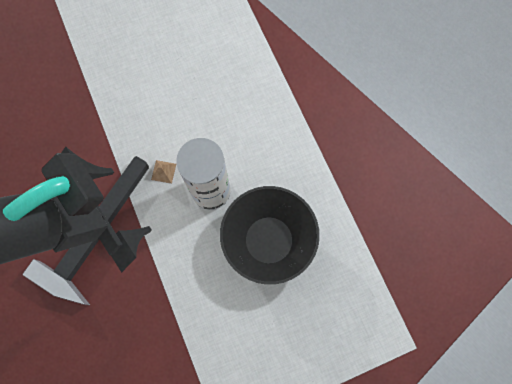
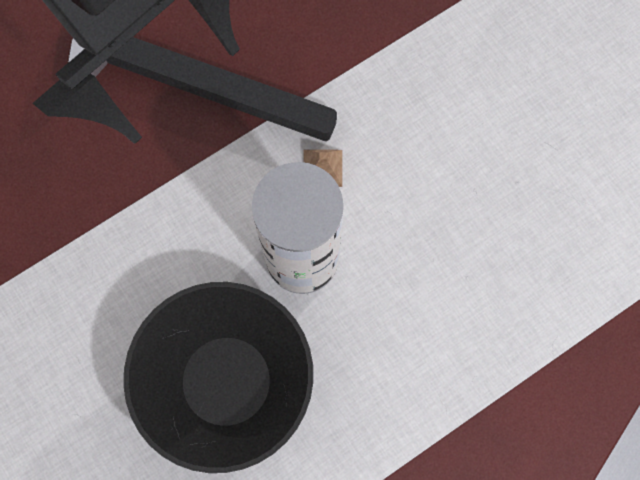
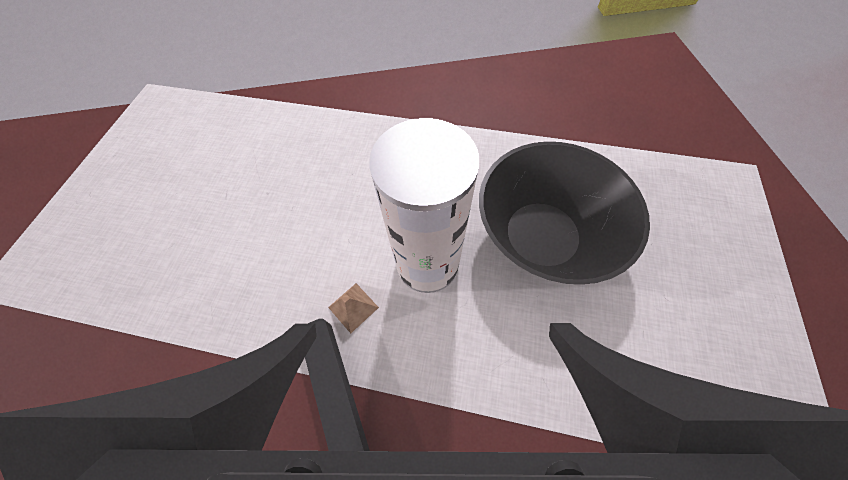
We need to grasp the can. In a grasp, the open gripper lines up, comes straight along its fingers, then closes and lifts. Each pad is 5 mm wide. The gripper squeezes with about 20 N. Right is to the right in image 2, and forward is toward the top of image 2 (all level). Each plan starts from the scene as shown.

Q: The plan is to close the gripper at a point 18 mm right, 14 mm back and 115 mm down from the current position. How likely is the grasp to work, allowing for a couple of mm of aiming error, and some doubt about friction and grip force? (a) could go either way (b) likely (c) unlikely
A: c

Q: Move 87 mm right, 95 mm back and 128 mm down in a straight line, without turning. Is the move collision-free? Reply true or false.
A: false

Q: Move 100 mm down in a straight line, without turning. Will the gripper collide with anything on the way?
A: No.

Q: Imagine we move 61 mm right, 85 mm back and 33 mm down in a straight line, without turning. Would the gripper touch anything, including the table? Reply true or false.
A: true
